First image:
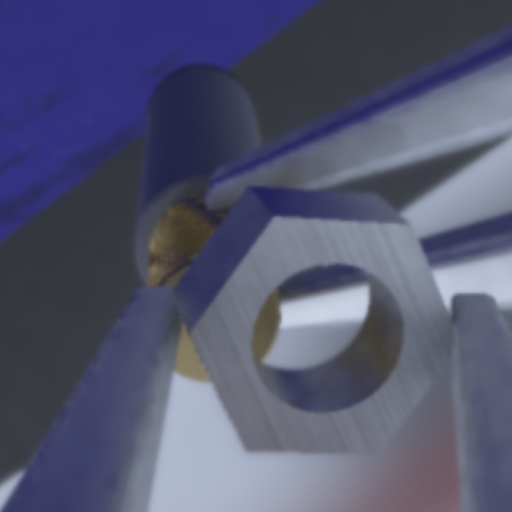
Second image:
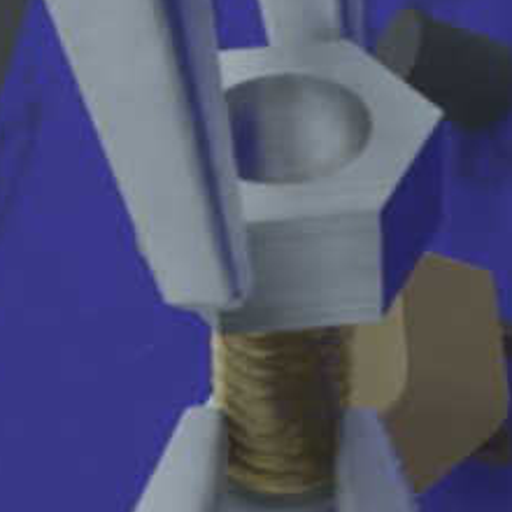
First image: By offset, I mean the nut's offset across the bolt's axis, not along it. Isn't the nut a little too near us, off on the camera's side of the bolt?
Yes
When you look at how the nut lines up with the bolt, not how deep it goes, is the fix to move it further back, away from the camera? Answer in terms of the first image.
Yes
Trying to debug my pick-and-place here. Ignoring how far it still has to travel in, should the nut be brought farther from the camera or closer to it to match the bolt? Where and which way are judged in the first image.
Farther
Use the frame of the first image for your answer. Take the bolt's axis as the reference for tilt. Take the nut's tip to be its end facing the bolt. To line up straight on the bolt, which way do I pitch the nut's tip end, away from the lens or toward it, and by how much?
Away from the lens, 2°
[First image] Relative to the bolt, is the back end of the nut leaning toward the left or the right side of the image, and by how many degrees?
Toward the right side, 9 degrees
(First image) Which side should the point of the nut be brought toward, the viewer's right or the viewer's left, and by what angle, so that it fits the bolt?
The viewer's right, 9°
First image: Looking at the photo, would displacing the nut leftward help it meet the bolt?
Yes
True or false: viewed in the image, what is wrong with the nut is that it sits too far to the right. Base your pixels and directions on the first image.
True
